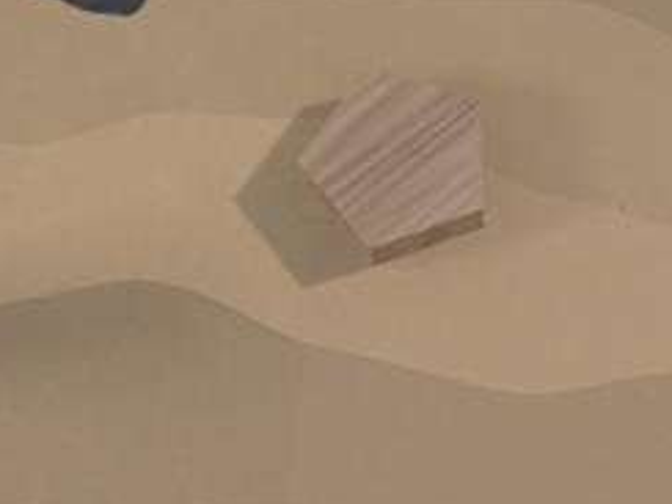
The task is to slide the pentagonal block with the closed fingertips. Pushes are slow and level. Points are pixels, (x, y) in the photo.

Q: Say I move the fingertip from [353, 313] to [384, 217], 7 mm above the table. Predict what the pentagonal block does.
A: It slides along with almost no turn.
